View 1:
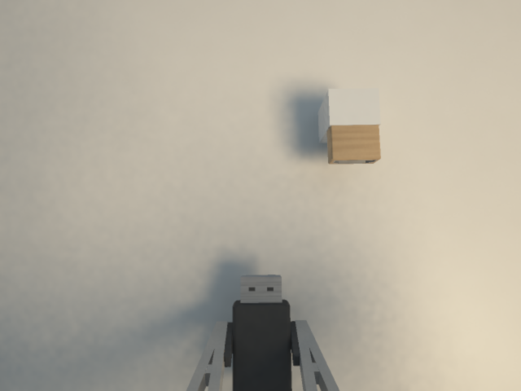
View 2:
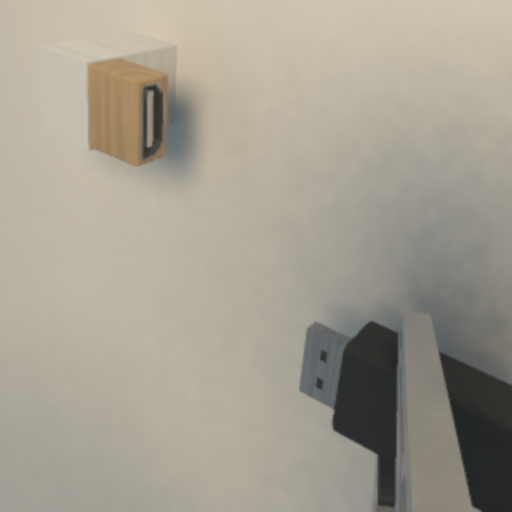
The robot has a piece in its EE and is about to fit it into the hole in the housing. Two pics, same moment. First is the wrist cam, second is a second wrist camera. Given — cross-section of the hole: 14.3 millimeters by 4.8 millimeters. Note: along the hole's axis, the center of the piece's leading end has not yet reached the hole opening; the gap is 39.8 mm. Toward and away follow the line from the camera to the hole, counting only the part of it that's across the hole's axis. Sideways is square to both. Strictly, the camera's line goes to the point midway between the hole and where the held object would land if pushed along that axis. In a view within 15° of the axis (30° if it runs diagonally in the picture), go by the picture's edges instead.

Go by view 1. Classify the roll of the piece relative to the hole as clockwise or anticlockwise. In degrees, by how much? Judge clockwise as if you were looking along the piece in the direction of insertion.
Clockwise, 1 deg
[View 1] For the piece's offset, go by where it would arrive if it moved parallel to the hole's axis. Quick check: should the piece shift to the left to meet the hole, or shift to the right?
It should shift to the right.
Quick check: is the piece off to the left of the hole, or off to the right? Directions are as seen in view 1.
It's off to the left.
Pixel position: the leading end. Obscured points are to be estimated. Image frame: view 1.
(260, 275)
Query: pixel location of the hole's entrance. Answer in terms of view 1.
(353, 161)
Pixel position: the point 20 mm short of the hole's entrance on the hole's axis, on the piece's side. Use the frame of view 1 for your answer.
(356, 217)
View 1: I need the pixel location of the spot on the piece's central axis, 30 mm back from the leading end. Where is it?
(262, 366)
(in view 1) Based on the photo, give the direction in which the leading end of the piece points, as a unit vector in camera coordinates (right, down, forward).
[-0.01, -0.99, 0.12]
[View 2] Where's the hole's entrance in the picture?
(153, 120)
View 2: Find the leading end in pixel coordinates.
(308, 353)
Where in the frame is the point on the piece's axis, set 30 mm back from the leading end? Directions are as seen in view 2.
(457, 428)
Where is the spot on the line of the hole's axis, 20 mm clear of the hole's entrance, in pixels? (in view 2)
(236, 152)
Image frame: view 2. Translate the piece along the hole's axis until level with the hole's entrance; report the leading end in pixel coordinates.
(149, 274)
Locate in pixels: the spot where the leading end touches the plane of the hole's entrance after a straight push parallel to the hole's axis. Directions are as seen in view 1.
(259, 163)
